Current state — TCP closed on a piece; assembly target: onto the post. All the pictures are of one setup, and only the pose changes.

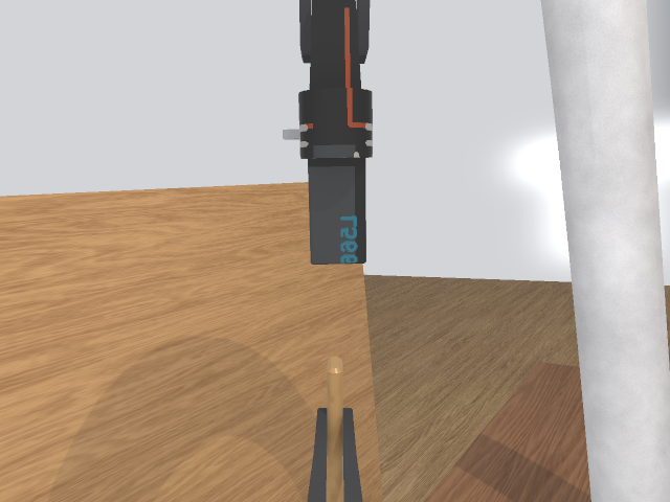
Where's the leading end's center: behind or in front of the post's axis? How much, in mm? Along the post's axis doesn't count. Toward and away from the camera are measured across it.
behind, 5.9 mm

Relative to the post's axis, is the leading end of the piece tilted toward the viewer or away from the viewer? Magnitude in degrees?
away, 5°

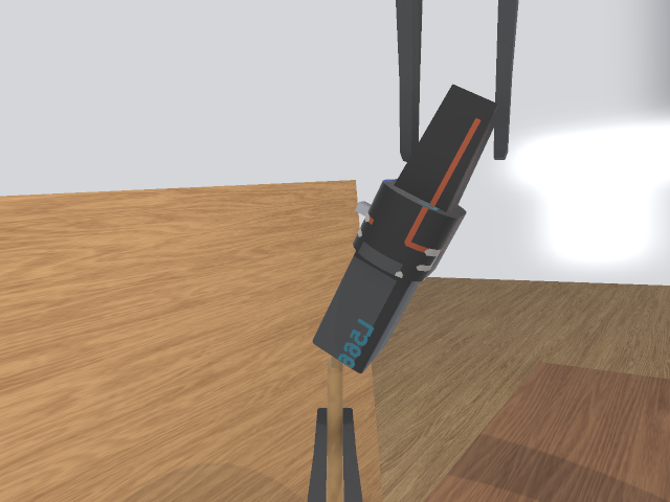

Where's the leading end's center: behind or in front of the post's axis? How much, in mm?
in front, 3.3 mm

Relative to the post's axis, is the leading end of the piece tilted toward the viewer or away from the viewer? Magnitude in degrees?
away, 14°

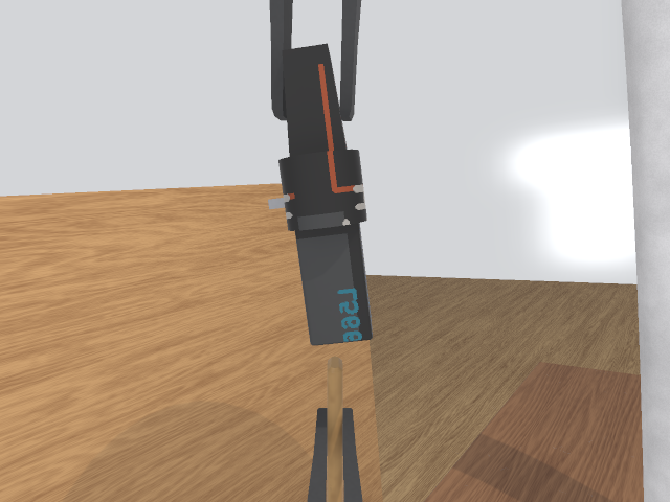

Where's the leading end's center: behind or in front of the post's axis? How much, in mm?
in front, 6.8 mm

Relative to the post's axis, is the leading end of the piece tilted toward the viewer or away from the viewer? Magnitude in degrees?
away, 1°

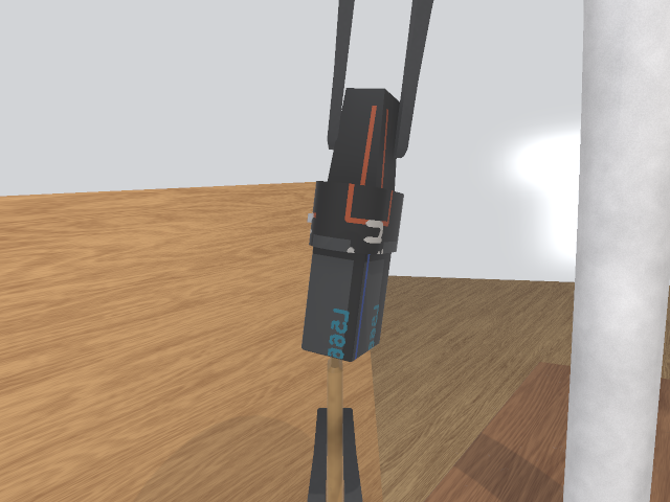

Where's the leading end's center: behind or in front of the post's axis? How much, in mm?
behind, 0.1 mm

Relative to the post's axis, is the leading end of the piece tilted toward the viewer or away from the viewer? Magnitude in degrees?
toward, 1°

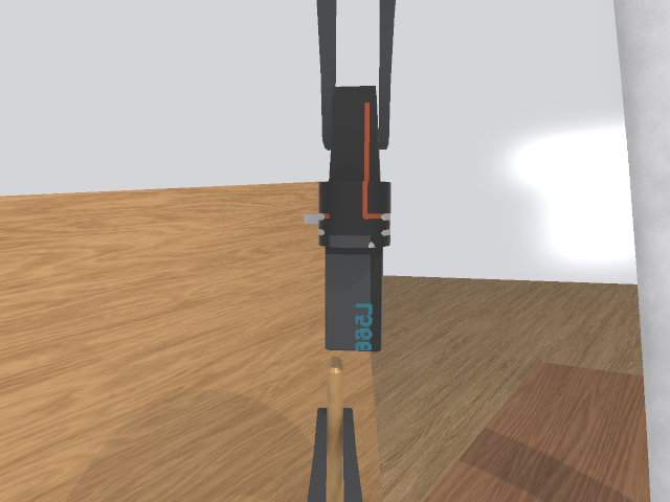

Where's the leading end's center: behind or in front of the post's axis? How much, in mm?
behind, 3.1 mm

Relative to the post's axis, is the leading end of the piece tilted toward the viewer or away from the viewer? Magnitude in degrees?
0°

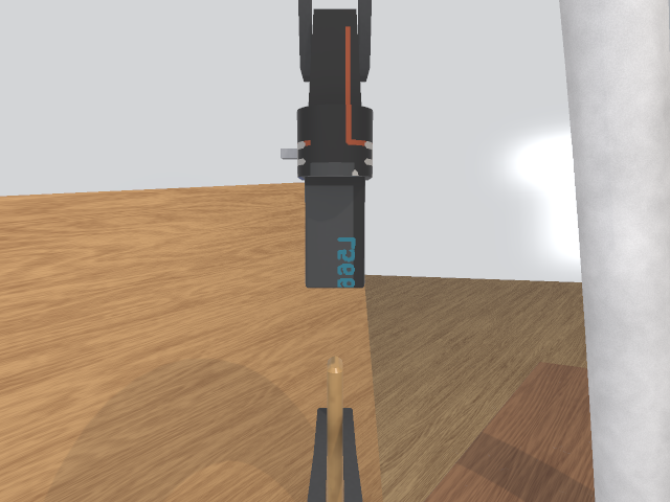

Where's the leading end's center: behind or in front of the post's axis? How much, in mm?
0.0 mm

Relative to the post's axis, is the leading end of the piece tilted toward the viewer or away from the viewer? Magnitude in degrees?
0°

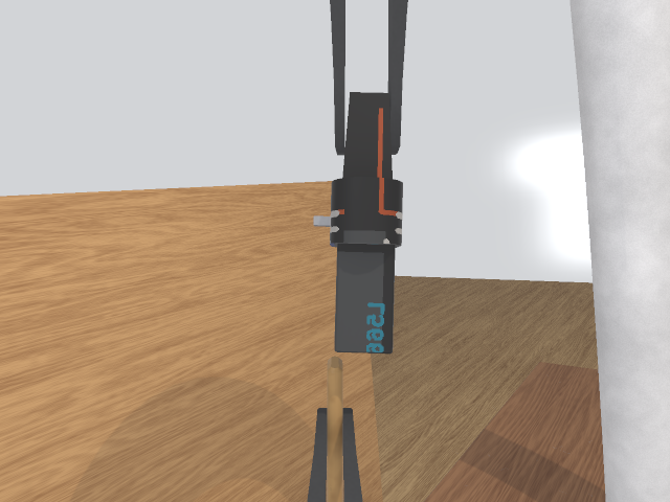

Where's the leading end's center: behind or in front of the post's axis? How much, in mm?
in front, 0.3 mm

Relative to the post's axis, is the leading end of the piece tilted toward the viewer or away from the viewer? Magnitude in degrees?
toward, 8°

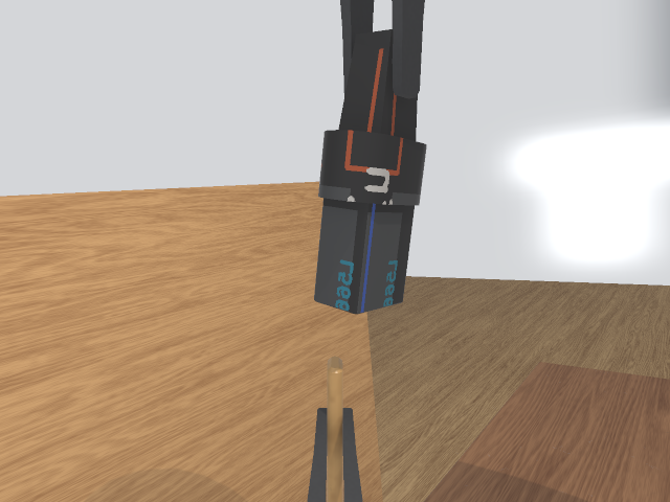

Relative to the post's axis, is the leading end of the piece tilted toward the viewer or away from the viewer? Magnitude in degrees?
away, 3°
